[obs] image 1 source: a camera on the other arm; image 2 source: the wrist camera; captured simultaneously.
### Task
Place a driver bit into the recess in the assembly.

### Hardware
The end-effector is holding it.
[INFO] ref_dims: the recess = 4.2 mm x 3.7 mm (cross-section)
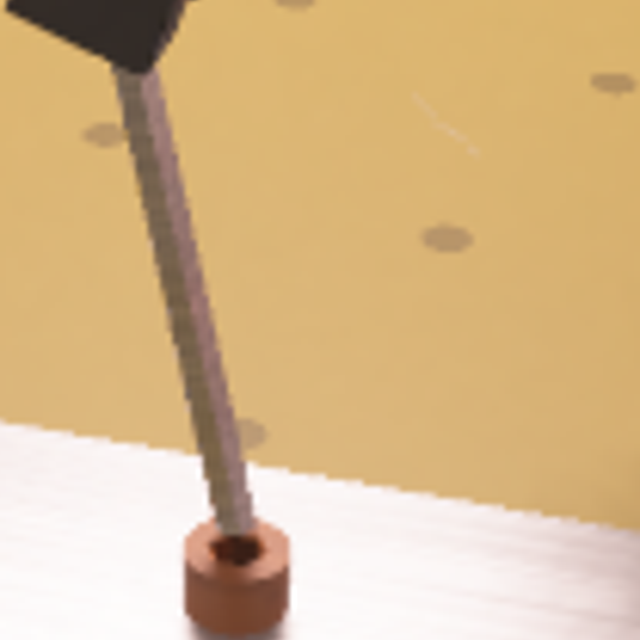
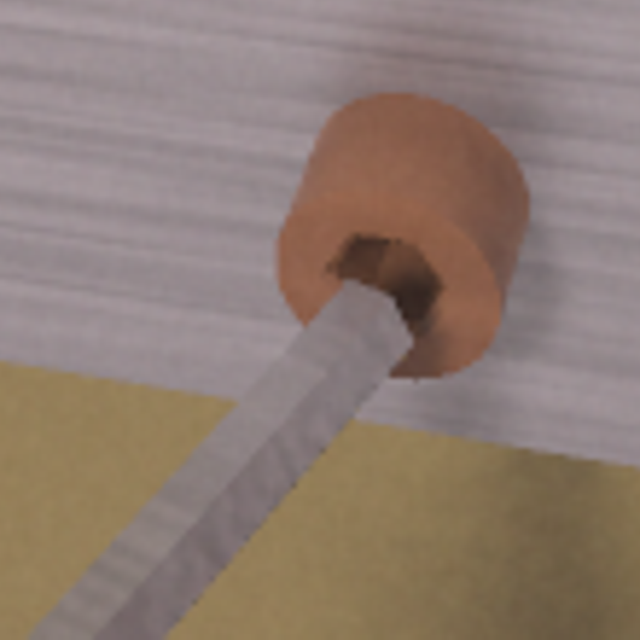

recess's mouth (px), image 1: (237, 547)
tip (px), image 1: (237, 528)
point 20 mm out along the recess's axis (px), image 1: (243, 326)
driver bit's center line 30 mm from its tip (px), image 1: (154, 160)
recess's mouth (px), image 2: (386, 285)
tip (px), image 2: (372, 321)
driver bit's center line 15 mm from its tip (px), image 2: (143, 584)
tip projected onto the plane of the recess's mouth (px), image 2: (385, 284)
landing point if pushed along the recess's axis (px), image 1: (236, 547)
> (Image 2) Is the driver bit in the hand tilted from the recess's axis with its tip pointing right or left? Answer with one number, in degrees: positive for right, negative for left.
16
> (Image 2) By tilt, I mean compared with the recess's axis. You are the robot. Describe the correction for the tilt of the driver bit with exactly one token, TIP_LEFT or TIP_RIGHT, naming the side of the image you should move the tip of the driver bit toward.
TIP_LEFT
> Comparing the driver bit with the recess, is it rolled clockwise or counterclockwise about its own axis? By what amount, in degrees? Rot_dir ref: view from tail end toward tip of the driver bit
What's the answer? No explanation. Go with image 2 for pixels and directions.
clockwise, 3°
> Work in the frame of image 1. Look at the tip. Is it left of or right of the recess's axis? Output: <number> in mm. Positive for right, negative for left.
-0.1
